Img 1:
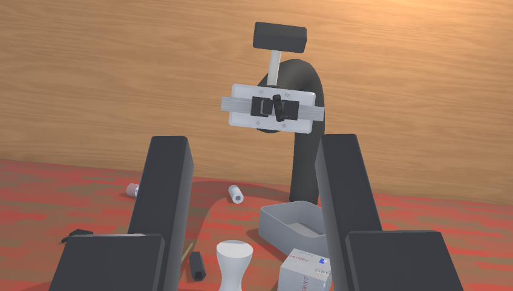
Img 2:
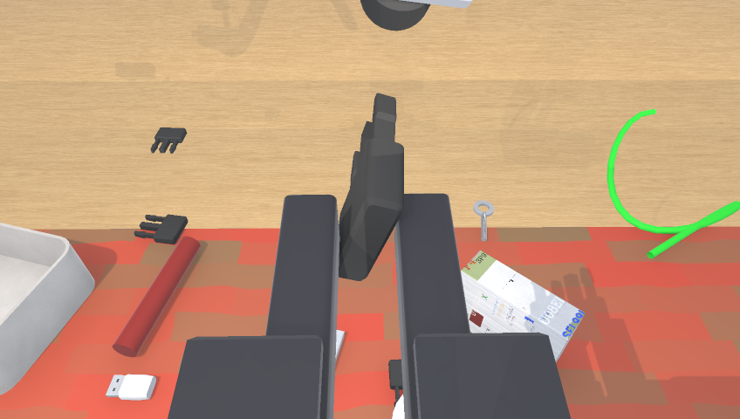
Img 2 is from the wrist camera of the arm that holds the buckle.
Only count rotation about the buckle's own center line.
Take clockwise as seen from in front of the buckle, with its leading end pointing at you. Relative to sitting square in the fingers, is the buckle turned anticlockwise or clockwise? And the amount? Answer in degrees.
17° anticlockwise
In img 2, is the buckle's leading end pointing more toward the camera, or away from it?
Away
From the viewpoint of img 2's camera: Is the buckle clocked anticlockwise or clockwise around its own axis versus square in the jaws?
Clockwise
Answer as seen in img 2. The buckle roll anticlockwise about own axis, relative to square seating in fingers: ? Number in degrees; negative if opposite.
-17
